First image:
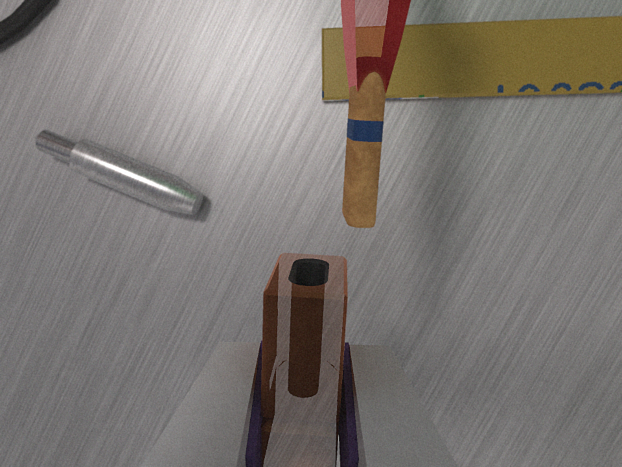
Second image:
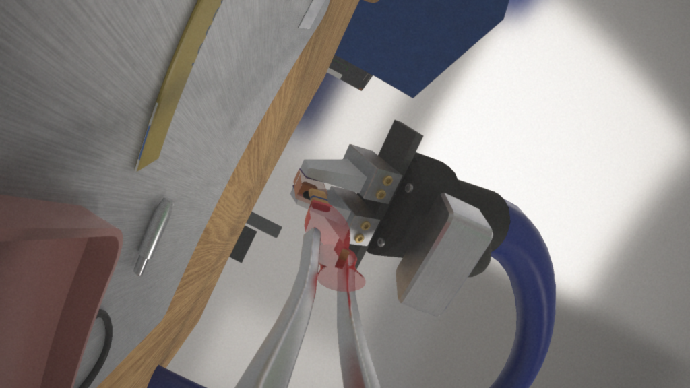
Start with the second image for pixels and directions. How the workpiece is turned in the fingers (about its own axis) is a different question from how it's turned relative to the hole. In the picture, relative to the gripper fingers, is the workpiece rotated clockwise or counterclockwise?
It's rotated counterclockwise.
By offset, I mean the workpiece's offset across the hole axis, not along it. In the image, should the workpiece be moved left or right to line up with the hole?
Left
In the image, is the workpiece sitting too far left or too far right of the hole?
Right
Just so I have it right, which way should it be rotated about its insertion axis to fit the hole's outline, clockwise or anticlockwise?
Clockwise
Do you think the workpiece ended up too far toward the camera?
Yes
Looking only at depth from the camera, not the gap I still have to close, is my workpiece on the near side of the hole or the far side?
It's on the near side.
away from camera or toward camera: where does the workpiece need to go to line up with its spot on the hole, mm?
away from camera, 3.9 mm
